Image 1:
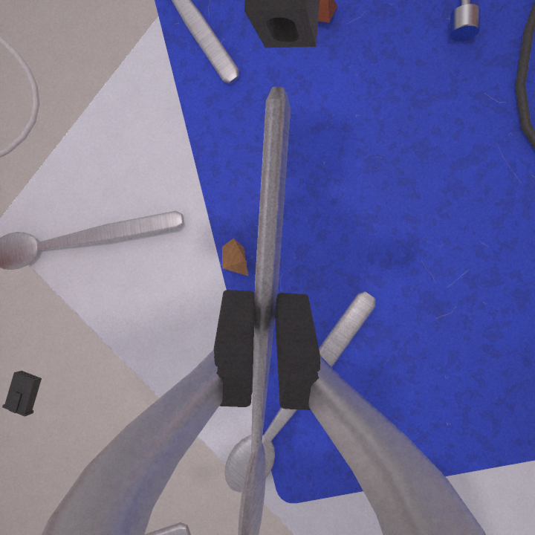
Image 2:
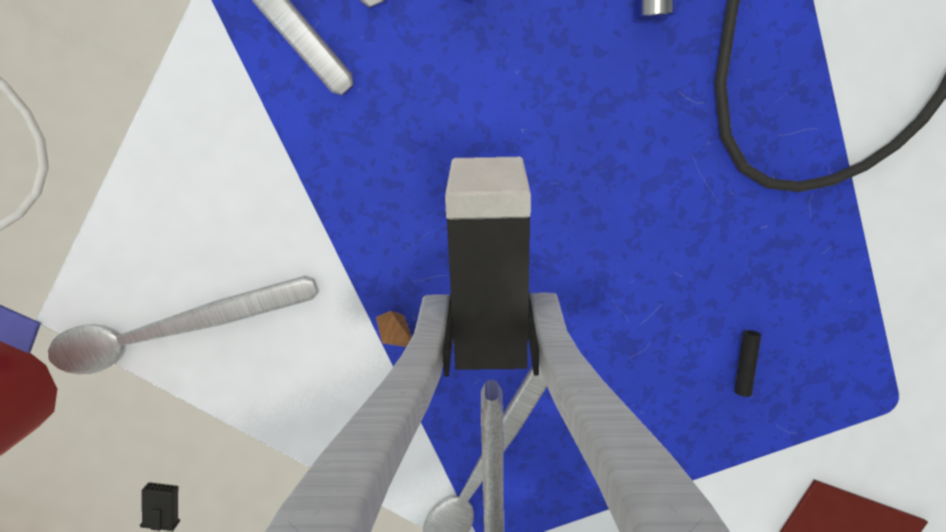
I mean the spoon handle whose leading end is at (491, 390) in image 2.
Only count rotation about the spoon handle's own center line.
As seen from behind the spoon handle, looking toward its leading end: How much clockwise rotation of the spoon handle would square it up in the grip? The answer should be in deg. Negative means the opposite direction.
15
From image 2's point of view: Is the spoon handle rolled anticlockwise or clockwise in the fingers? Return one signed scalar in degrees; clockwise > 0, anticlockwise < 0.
15
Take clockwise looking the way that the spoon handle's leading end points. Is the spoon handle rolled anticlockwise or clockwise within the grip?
Anticlockwise
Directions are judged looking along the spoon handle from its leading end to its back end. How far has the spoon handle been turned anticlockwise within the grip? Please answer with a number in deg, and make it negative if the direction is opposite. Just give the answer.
-15
